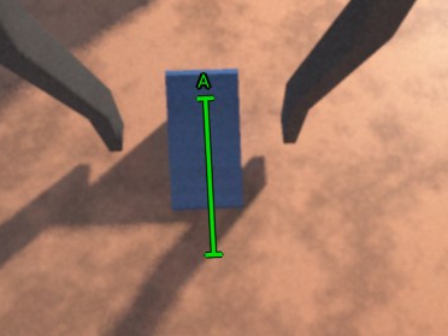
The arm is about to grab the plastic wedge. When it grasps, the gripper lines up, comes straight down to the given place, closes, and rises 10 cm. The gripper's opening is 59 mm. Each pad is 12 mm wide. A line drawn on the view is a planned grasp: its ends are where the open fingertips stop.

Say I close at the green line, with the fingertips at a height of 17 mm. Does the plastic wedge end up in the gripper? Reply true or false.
false
